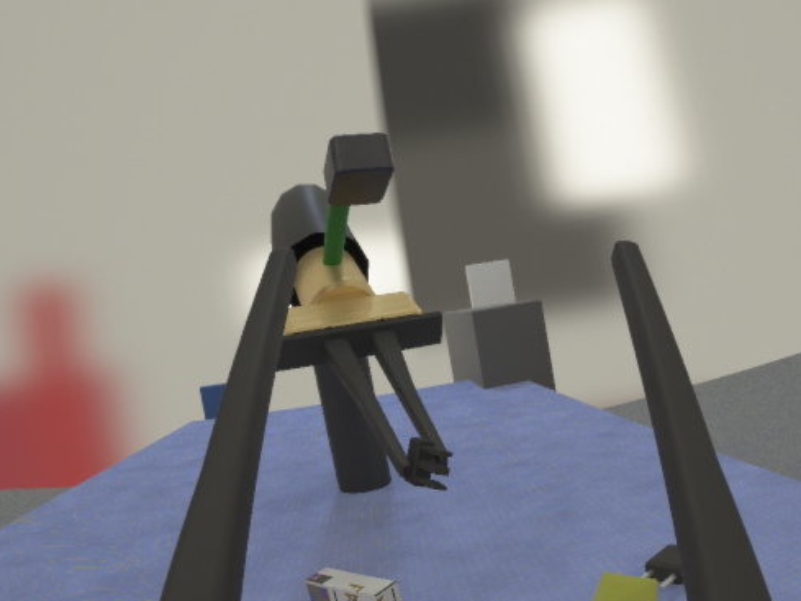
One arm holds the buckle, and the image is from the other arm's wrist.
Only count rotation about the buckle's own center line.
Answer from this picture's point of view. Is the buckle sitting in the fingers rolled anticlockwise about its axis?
no
